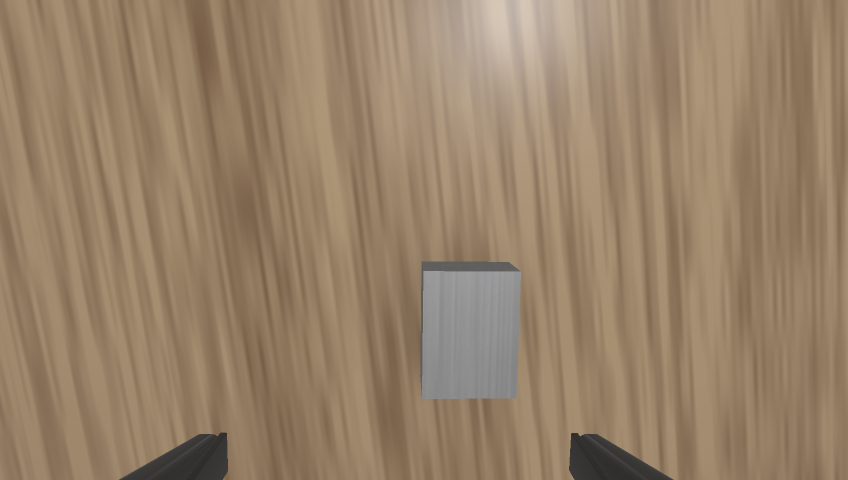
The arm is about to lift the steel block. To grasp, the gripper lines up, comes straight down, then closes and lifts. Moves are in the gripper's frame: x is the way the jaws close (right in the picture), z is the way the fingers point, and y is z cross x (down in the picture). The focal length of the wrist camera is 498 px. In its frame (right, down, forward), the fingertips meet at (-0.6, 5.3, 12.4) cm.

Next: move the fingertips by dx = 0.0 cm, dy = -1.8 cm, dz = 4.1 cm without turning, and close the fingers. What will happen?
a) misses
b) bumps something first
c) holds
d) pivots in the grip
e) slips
c
